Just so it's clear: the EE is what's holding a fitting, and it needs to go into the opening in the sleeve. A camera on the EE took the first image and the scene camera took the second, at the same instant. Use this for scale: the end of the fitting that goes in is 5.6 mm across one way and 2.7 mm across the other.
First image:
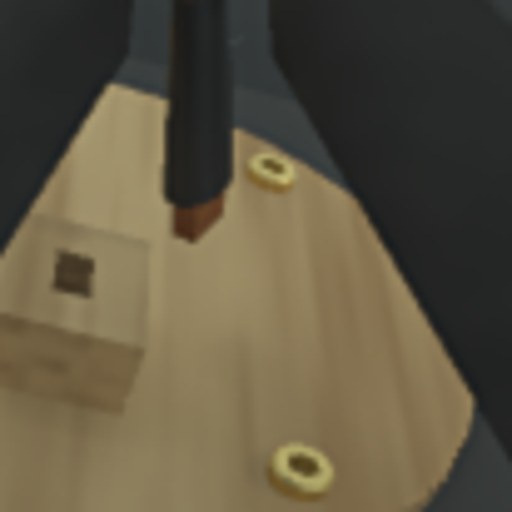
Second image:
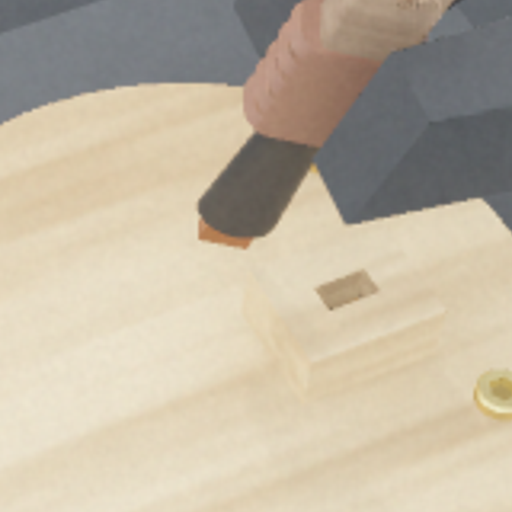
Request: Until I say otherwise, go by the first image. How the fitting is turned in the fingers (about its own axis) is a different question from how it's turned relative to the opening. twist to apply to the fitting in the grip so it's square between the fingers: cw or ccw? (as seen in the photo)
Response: ccw
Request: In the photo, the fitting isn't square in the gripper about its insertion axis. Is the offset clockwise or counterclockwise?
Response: Clockwise
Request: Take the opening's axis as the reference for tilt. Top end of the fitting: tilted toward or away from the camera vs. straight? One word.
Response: toward
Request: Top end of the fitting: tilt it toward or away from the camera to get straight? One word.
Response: away
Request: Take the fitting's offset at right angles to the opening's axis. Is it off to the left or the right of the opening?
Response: right
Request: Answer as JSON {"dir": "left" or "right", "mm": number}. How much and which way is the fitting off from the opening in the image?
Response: {"dir": "right", "mm": 9}
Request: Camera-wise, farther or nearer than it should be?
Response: Farther
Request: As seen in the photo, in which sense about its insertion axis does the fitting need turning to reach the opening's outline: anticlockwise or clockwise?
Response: anticlockwise
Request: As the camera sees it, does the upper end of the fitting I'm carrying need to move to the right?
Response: Yes
